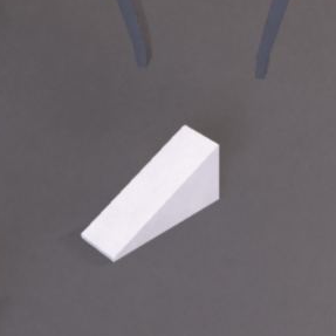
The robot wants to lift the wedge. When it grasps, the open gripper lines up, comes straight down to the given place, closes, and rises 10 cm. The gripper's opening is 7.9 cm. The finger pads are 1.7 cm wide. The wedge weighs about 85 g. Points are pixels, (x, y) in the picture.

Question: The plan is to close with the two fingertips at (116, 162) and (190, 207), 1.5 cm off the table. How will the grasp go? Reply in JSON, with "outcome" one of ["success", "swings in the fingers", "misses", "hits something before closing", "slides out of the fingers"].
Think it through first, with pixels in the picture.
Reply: Way in: clear.
The fingers overlap it by 2.2 cm from their tips.
Width at the pads: 3.5 cm
Once gripped, the pads press on it head-on.
Weight: about 85 g
Center of mass: (166, 190), 0.0 cm horizontally from the middle of where it's gripped
The pads can hold that.
Answer: {"outcome": "success"}
